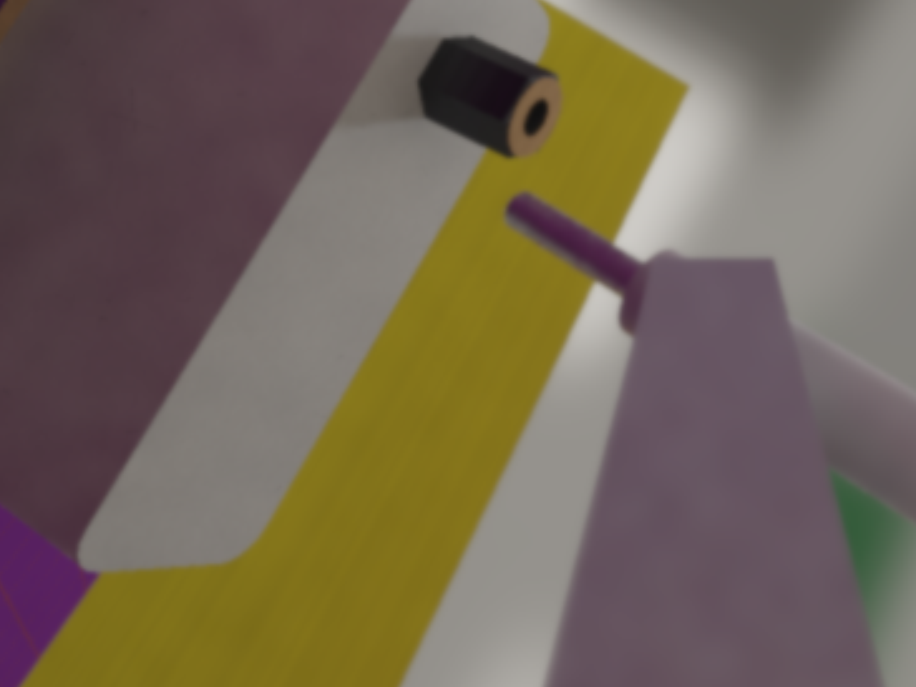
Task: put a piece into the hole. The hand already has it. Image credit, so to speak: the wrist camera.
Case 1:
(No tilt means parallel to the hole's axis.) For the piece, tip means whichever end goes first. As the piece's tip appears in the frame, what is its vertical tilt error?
Tip tilted up
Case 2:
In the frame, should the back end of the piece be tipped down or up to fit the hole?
up
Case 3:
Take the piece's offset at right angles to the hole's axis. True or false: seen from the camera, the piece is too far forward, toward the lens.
True
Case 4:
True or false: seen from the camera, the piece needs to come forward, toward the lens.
False
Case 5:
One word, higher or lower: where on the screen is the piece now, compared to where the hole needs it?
lower
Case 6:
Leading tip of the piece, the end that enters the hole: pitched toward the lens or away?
Away
